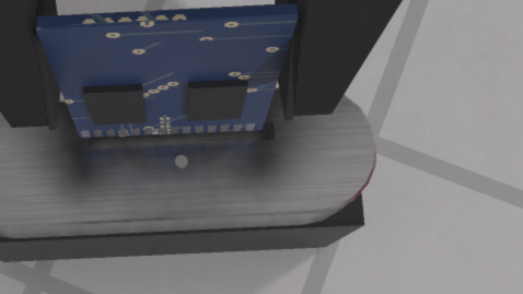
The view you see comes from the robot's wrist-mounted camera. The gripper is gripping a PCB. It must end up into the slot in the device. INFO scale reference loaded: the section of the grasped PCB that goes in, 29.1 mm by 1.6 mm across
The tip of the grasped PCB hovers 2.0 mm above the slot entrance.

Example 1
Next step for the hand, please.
Swing the PCB's rear end 3° down in the image, pivoting on its tip. Move the PCB 2 mm right and 1 mm down in the image. Then slide it straight in.
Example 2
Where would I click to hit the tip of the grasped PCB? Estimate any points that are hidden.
(170, 129)
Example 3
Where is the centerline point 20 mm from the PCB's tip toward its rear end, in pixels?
(168, 88)
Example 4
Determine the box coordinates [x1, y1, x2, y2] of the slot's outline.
[86, 121, 274, 149]
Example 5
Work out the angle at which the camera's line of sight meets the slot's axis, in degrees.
13
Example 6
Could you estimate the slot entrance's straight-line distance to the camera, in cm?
14.0 cm
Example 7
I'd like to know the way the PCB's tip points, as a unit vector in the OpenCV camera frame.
[0.07, 0.25, 0.96]
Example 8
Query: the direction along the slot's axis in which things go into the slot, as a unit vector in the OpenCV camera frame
[0.07, 0.19, 0.98]
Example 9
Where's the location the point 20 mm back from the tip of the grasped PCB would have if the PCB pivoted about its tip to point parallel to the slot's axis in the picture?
(168, 96)
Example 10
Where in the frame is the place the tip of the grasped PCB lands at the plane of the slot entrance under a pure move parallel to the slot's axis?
(170, 132)
